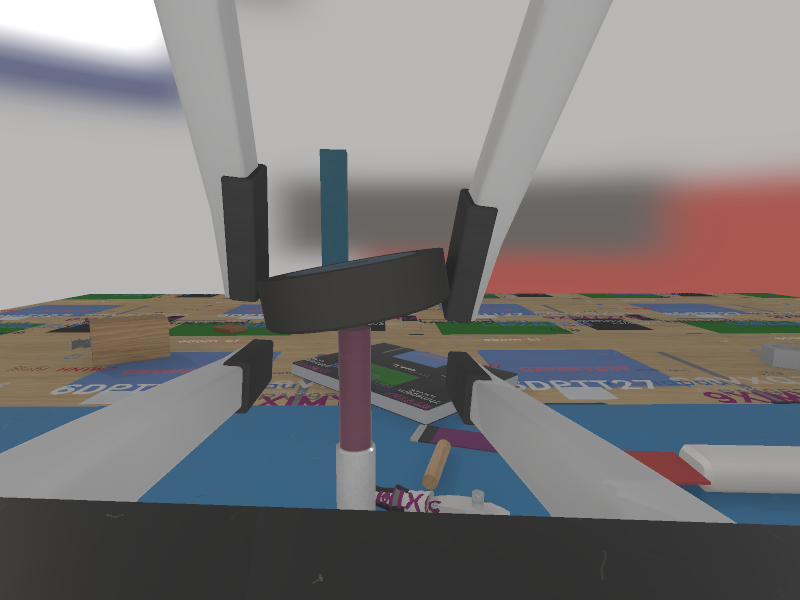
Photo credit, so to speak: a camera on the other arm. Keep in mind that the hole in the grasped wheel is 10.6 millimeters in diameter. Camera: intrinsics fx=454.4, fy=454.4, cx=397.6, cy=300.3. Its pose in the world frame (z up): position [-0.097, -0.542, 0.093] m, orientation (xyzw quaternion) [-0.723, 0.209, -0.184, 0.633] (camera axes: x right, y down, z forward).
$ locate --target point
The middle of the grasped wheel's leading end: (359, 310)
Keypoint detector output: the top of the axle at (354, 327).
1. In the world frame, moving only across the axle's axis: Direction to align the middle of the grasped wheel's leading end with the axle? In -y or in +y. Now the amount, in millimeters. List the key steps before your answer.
Move right ≈ -1.6 mm, along [0.89, -0.46, 0.00]
Move away from the camera ≈ 1.9 mm, along [0.46, 0.89, 0.00]
y: -1.6 × -0.46 + 1.9 × 0.89 = 2.4 mm
Answer: 2.4 mm +y
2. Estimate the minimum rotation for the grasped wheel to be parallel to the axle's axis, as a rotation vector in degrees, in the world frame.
[5, 9, 0]
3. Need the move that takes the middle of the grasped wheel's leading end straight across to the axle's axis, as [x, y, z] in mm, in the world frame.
[-0.6, 2.4, 0.0]
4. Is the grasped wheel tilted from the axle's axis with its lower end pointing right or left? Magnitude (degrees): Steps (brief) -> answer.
Lower end at (359, 310)
10 mm back along its center line: (353, 275)
If it were straight, that would be at (359, 275)
The difference has a component of 6.2 px left
At about 3.57 px/mm, that's 6.2 / 3.57 = 1.7 mm
Its back end leans asin(1.7 / 10) = 10° that way, so its lower end points right
Answer: 10° right
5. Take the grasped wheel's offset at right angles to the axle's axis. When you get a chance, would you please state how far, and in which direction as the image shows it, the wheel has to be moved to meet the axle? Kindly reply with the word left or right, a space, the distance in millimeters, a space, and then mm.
left 1.6 mm
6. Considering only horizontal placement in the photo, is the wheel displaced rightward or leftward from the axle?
It's displaced rightward.
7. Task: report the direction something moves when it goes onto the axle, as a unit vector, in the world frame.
[0.00, 0.00, -1.00]
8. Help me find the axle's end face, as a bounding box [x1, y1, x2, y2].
[338, 324, 370, 330]
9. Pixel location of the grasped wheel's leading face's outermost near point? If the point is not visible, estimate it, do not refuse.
(360, 326)
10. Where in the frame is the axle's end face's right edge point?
(370, 327)
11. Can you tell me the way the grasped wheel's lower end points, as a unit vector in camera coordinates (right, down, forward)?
[0.17, 0.98, 0.14]
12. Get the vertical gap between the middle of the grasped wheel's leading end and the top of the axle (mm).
5.4
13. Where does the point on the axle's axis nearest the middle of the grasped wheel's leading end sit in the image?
(354, 309)
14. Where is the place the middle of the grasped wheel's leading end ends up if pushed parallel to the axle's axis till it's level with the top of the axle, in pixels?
(359, 328)
